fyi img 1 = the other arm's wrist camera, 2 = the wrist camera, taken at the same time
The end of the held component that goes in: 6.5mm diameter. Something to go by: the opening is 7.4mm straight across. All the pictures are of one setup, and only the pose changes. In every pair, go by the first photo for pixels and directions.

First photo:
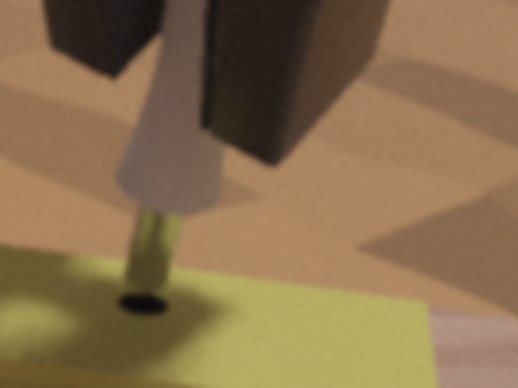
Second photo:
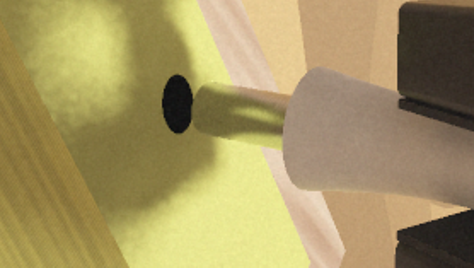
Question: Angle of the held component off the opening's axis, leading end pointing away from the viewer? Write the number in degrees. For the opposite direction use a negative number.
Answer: 10.6

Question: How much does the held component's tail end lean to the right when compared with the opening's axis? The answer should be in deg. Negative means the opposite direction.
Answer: 5.2

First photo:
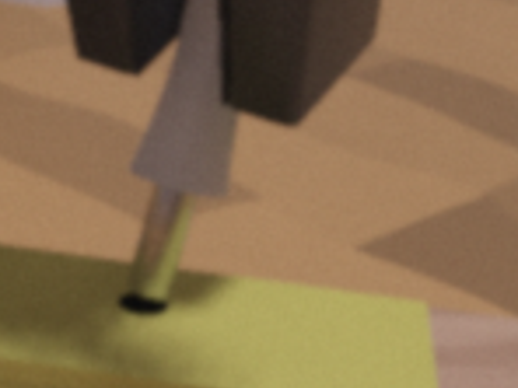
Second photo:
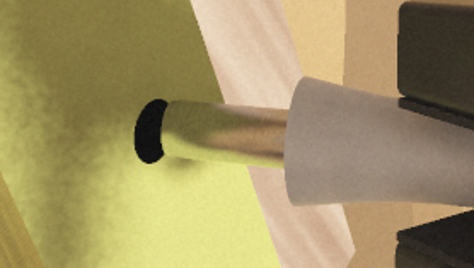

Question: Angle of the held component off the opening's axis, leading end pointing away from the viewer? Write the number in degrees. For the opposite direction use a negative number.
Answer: -14.3

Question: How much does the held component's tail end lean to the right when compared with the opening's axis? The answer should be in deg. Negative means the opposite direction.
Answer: 8.0

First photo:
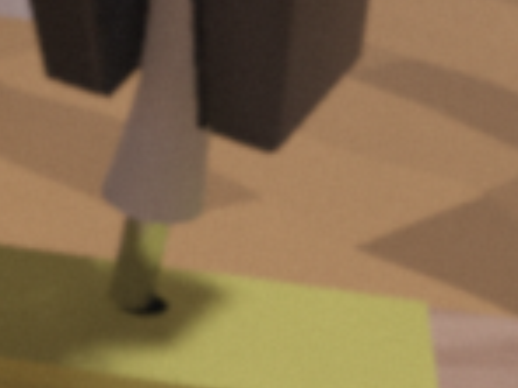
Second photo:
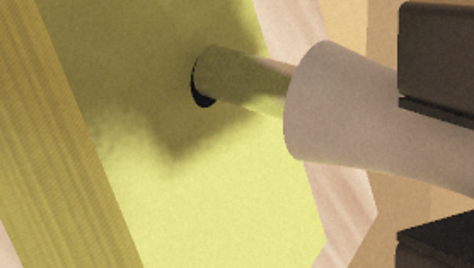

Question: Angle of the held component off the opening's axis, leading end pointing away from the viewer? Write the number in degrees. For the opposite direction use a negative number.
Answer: 3.2

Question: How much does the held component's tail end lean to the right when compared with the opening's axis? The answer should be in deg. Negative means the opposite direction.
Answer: 4.8

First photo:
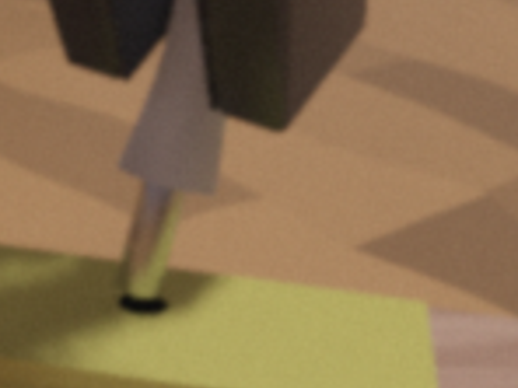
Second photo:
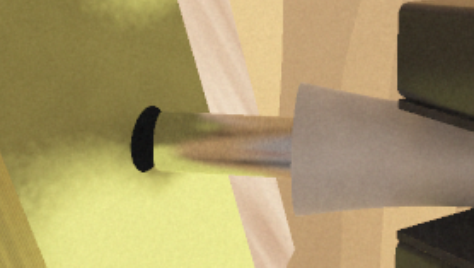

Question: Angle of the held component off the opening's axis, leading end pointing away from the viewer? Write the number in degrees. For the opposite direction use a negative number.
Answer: -15.1

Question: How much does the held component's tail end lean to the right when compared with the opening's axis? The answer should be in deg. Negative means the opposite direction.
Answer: 8.4

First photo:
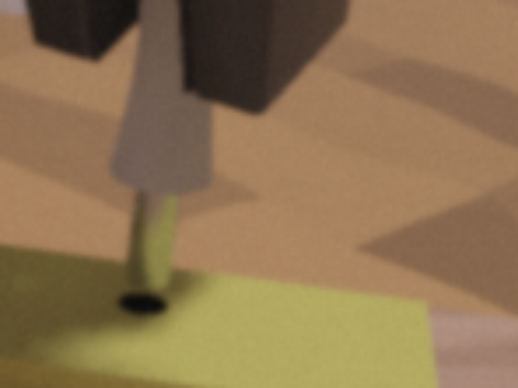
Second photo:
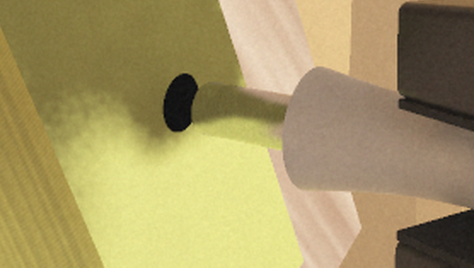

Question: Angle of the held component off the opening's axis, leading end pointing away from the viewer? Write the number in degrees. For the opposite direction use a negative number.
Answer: 0.0

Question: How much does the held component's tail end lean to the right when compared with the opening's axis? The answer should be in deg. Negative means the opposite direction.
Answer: 0.0
